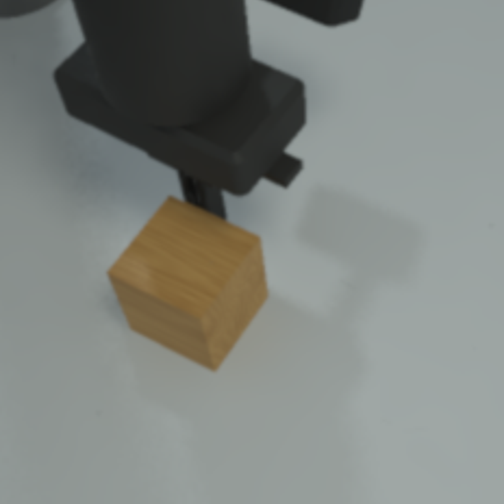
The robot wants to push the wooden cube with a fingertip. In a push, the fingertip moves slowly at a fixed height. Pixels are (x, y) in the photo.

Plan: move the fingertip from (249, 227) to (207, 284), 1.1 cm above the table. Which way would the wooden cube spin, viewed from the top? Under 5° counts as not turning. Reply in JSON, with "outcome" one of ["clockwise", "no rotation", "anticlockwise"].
{"outcome": "no rotation"}

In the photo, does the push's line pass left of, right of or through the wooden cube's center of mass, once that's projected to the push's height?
Through it

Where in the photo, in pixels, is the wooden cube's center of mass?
(192, 285)

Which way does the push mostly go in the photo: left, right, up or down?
down
